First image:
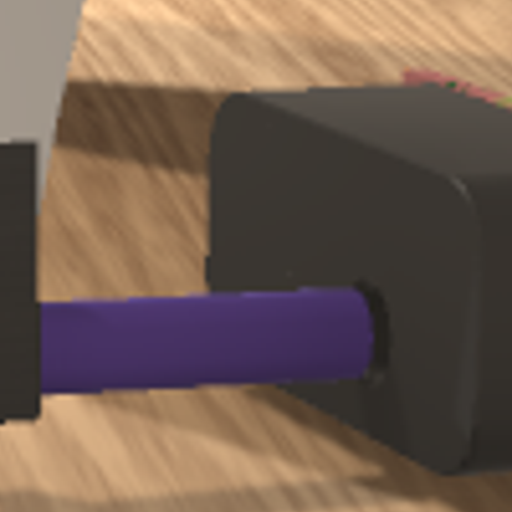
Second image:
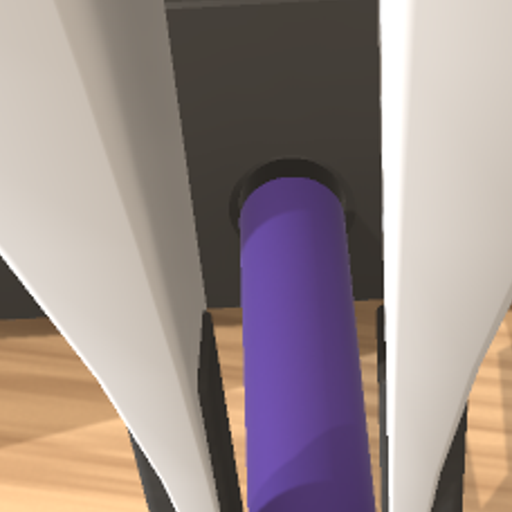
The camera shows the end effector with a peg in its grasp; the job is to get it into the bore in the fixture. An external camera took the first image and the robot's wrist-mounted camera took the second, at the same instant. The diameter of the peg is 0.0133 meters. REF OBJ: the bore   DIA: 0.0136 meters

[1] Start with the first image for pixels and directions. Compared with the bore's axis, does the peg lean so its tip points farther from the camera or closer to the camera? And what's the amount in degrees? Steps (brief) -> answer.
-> If it were straight, the peg would be seen about 66° from end-on
It's seen about 64° from end-on
Its rear end leans 66 - 64 = 2° closer to the camera, so its tip points farther from the camera
Final answer: Farther, 2°
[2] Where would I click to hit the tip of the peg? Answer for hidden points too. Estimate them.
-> [352, 333]
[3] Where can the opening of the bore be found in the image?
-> [367, 332]
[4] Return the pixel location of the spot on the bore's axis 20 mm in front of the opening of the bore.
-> [241, 341]
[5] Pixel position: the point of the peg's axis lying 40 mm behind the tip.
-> [100, 346]
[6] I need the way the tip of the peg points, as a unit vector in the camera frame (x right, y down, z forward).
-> [0.92, -0.07, 0.39]
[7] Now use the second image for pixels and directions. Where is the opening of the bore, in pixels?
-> [292, 210]
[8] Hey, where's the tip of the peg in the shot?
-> [292, 223]
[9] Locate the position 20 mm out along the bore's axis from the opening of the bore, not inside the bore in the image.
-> [294, 317]
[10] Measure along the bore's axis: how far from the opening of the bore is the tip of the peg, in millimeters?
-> 2.4 mm
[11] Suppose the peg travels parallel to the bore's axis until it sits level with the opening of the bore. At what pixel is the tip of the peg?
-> [292, 210]
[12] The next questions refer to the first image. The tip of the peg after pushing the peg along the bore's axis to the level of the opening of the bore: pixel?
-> [367, 332]
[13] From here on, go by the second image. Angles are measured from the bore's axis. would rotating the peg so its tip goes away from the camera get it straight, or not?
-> no
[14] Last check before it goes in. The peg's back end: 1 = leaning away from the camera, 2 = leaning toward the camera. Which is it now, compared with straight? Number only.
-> 2
